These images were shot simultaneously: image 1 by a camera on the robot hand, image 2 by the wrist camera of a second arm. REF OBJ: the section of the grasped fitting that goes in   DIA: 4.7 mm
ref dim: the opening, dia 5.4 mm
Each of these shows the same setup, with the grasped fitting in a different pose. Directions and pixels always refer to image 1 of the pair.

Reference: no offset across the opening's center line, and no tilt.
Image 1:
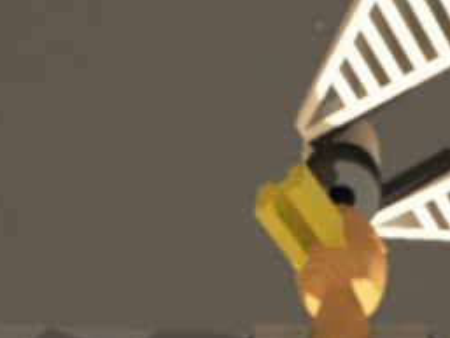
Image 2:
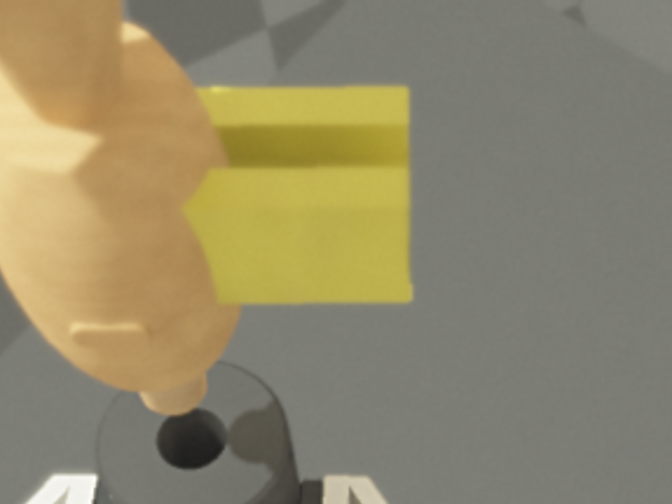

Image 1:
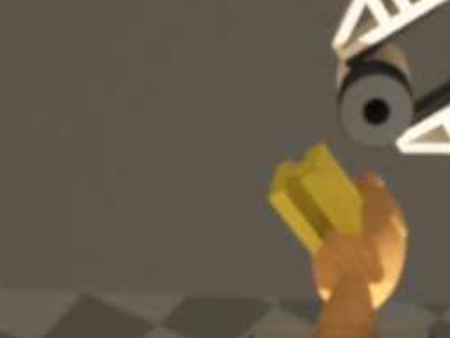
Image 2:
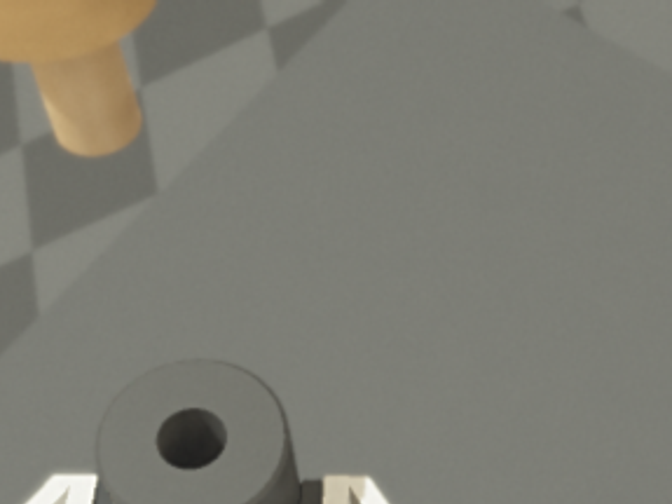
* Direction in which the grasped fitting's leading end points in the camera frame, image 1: [0.10, -0.70, 0.70]

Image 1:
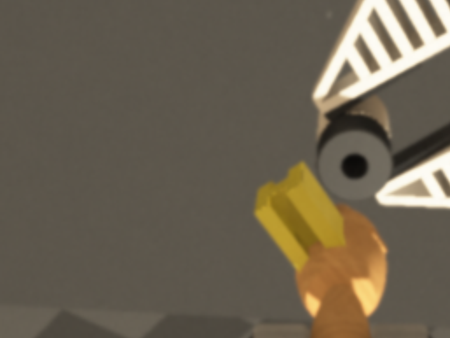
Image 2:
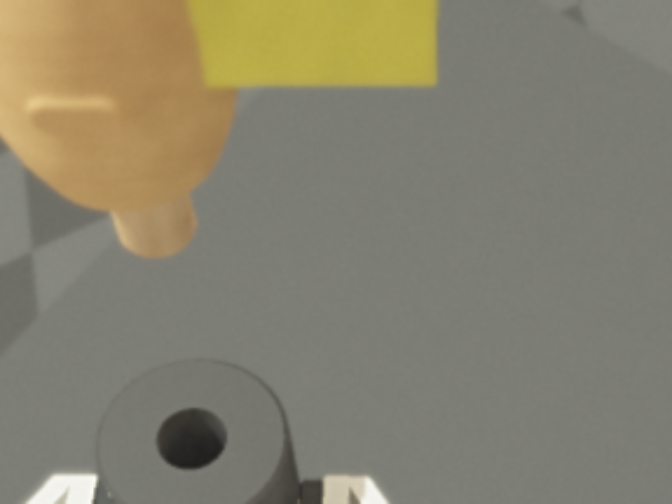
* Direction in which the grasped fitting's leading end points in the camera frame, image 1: [0.00, -0.59, 0.81]
